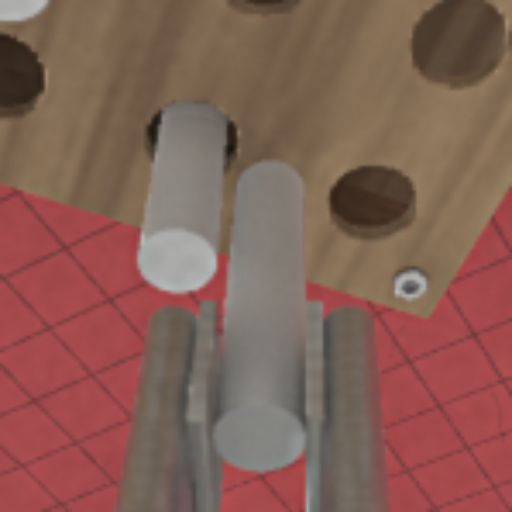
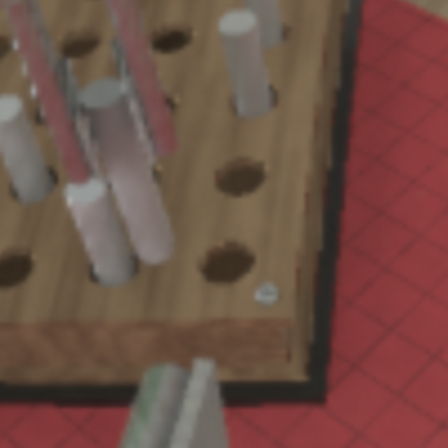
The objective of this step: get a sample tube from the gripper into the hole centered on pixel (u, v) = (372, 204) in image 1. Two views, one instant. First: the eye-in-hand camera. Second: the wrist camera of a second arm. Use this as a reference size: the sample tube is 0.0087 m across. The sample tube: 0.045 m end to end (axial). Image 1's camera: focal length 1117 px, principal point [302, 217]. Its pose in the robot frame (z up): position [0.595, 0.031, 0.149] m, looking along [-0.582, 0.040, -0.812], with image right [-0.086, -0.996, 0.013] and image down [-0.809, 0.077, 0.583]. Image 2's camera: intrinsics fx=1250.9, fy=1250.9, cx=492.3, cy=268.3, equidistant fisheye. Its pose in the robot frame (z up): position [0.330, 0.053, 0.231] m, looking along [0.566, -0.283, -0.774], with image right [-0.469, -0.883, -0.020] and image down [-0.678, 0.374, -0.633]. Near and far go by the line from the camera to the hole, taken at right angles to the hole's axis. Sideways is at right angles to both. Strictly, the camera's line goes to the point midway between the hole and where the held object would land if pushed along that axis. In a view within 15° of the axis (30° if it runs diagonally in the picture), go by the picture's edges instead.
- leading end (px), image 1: [270, 187]
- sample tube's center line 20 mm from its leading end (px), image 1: [266, 280]
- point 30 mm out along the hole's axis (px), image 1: [389, 358]
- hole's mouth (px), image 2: [226, 262]
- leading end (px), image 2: [156, 249]
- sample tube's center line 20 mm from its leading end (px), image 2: [133, 184]
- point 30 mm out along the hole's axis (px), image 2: [199, 166]
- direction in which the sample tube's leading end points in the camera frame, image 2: [0.05, 0.66, 0.75]
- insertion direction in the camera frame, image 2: [0.02, 0.63, 0.77]
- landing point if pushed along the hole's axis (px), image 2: [161, 262]
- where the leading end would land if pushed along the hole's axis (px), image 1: [271, 167]
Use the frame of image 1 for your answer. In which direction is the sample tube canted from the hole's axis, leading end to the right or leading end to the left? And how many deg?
1° right
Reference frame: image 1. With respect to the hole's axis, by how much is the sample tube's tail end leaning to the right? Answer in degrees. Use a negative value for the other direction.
-1
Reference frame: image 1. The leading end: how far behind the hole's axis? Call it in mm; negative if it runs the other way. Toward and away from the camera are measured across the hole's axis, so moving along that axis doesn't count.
-6.6
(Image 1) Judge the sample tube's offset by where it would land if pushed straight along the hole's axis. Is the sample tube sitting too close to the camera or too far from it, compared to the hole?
Too close
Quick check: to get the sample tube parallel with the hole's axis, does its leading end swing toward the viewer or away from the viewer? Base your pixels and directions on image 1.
toward
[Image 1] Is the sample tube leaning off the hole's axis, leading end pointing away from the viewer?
yes
